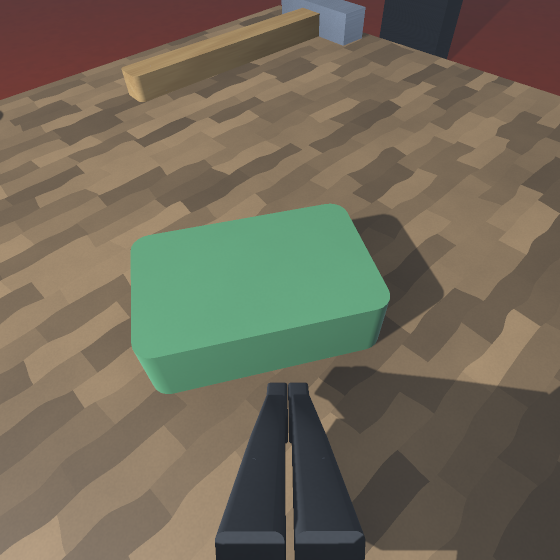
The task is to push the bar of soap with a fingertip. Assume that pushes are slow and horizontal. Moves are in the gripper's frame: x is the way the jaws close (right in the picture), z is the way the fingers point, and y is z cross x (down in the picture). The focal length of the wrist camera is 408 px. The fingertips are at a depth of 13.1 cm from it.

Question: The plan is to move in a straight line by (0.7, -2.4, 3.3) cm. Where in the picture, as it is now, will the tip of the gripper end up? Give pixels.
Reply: (305, 294)

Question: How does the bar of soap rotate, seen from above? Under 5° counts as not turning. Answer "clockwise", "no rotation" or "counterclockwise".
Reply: counterclockwise
